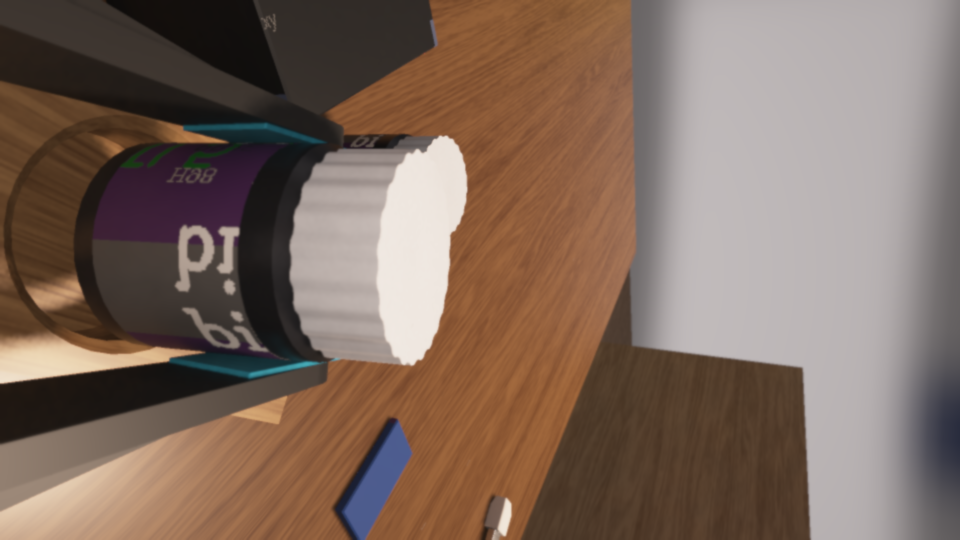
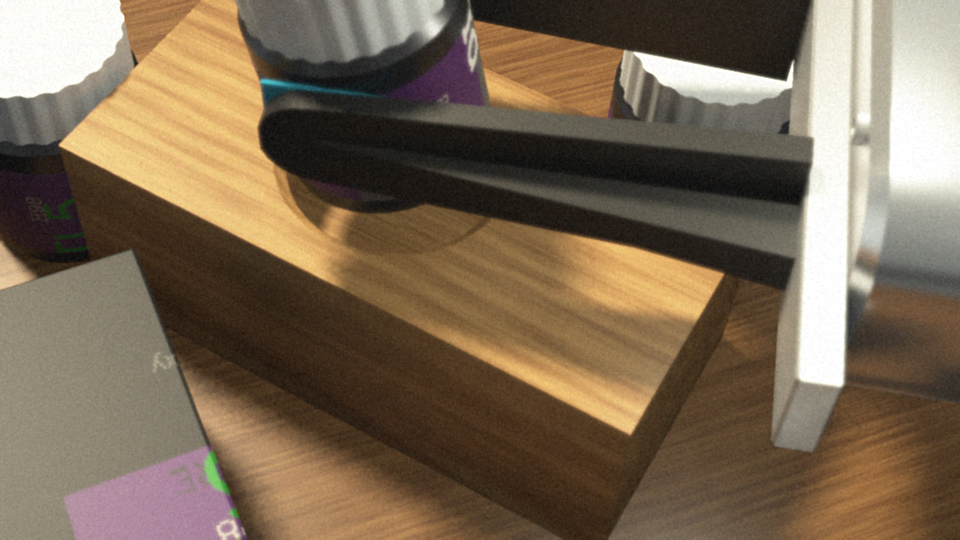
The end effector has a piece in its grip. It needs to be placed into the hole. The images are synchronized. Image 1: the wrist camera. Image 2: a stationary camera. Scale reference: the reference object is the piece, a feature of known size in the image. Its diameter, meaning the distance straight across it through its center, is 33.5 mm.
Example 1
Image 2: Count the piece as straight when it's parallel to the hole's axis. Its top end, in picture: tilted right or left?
left
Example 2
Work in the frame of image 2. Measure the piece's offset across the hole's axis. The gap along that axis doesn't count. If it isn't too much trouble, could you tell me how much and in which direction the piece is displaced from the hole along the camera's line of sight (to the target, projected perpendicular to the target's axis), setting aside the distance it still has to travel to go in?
1.2 mm away from the camera
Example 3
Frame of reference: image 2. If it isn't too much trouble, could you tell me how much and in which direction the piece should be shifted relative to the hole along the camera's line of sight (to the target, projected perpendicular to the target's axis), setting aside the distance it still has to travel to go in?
1.2 mm toward the camera
